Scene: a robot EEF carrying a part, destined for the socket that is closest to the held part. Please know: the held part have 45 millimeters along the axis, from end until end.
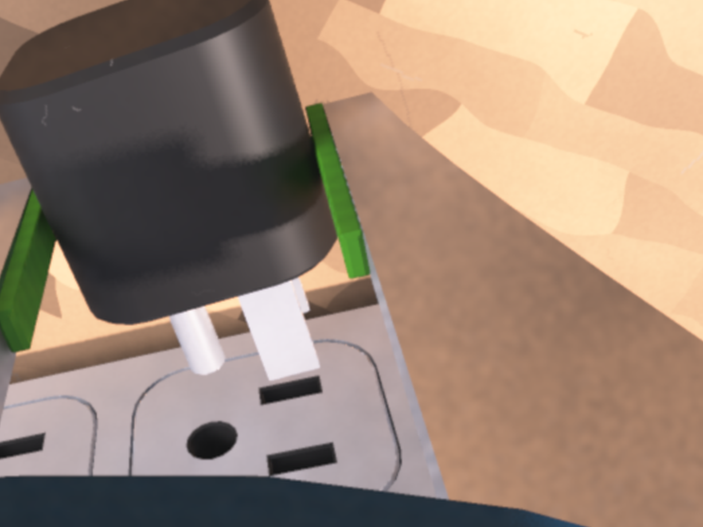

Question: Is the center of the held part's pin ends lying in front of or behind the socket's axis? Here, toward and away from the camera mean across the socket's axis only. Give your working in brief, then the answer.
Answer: Leading end at [252, 353], socket at [256, 431]
Gap along the axis ≈ 8.0 mm
Pushed straight in, it lands at [265, 399]
Its miss has a component of 27.7 px away from the viewer
Scale that way ≈ 5.22 px/mm
Offset = 27.7 / 5.22 = 5.3 mm
=> behind
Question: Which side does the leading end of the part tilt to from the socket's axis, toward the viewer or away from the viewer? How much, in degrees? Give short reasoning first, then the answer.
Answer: If it were straight, the part would be seen about 52° from end-on
It's seen about 56° from end-on
Its rear end leans 56 - 52 = 4° away from the viewer, so its leading end points toward the viewer
=> toward, 4°
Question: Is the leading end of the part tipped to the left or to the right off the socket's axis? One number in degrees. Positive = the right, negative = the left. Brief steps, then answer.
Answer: Leading end at [252, 353]
30 mm back along its center line: [173, 148]
If it were straight, that would be at [193, 149]
The difference has a component of 18.0 px to the left
At about 8.83 px/mm, that's 18.0 / 8.83 = 2.0 mm
Its rear end leans asin(2.0 / 30) = 4° that way, so its leading end points to the right
=> 4
